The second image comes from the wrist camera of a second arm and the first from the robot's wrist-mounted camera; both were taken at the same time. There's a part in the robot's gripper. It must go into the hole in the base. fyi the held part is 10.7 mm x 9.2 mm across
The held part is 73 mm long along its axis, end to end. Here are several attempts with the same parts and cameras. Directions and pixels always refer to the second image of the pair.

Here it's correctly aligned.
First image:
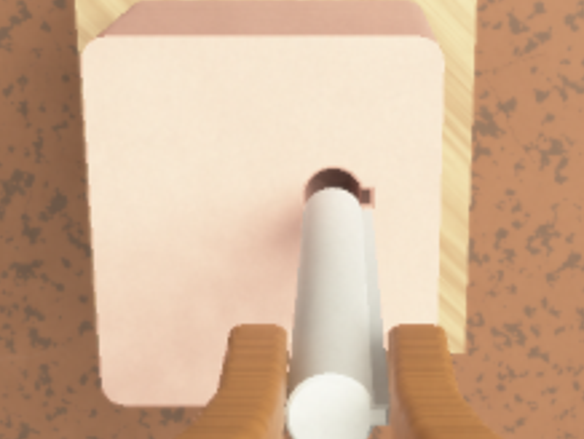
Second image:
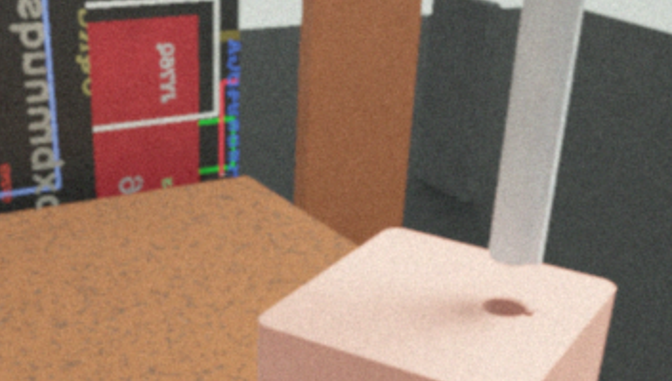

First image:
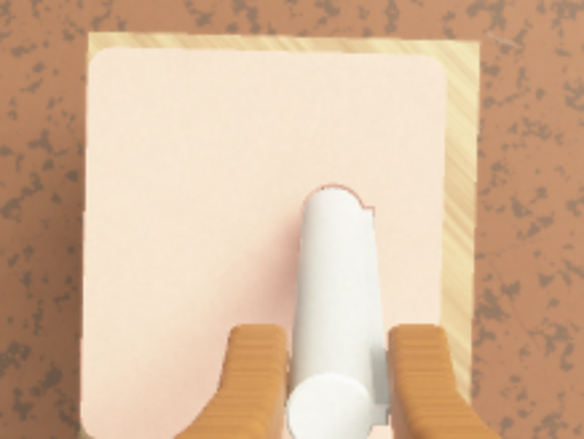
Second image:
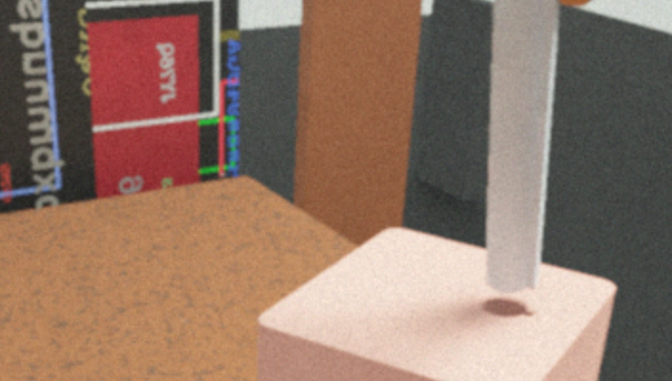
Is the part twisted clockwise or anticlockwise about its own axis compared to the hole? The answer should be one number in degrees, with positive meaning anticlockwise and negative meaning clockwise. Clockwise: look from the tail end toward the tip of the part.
1

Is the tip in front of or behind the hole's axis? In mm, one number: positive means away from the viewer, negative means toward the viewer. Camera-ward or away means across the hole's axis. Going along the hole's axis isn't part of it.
0.0
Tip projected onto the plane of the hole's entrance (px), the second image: (504, 305)
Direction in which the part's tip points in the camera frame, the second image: [0.09, 0.70, 0.71]

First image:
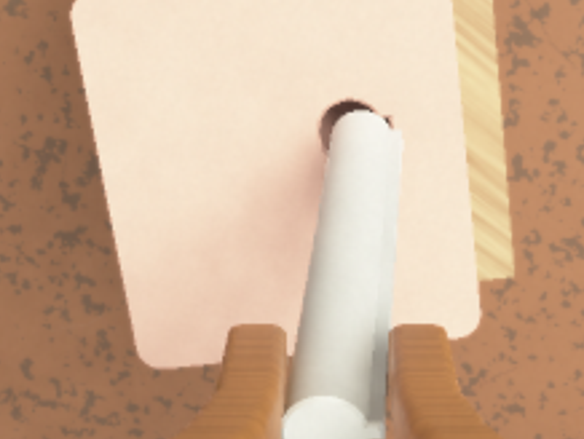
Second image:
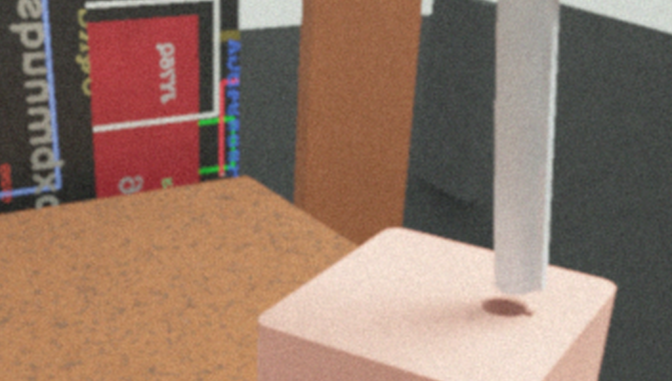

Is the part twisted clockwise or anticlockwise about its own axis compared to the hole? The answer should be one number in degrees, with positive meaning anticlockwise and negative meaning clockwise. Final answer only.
-2

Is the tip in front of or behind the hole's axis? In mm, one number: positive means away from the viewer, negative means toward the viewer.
-0.4
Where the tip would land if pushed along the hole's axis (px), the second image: (512, 307)
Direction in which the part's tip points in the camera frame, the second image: [0.08, 0.82, 0.57]
